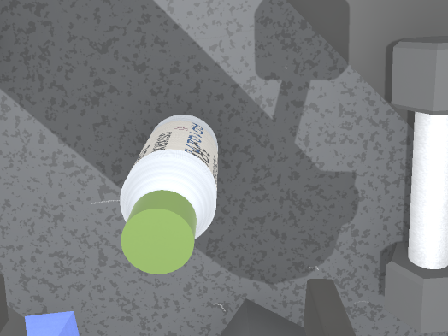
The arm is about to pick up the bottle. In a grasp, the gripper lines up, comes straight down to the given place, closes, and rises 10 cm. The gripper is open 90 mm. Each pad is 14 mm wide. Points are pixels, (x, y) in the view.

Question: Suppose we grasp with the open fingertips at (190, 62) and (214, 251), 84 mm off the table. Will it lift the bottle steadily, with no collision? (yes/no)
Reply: no
